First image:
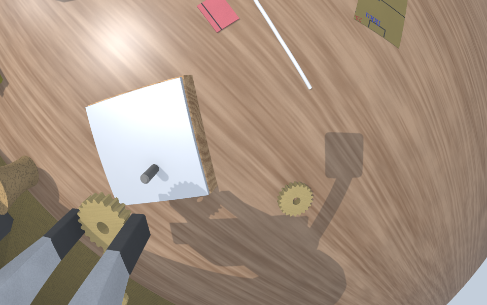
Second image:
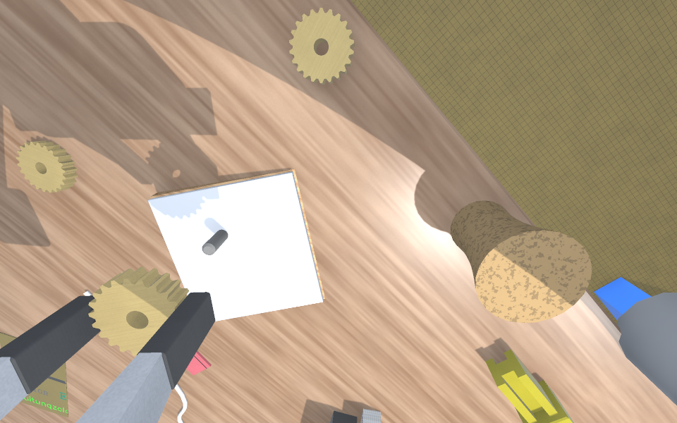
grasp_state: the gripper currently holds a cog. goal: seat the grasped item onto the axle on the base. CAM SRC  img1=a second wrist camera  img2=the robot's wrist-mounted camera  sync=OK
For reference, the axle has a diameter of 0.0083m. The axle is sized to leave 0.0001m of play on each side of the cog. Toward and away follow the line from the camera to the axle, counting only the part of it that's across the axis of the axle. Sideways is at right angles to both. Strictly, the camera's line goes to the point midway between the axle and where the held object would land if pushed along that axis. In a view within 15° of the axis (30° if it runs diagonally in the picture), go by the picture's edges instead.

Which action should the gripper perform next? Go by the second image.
Shift the cog 0.9 mm right and 0.7 mm away from the camera. Then guide it straight on.
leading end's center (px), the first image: [109, 219]
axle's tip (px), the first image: [144, 179]
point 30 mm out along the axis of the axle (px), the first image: [127, 197]
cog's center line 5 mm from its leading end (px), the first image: [105, 224]
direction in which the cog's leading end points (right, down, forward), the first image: [-0.01, -0.31, 0.95]
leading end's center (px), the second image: [151, 305]
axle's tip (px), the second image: [207, 250]
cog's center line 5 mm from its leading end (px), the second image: [144, 313]
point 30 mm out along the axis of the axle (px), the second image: [183, 275]
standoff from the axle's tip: 56.4 mm
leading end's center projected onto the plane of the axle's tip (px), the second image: [207, 248]
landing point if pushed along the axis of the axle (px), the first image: [144, 181]
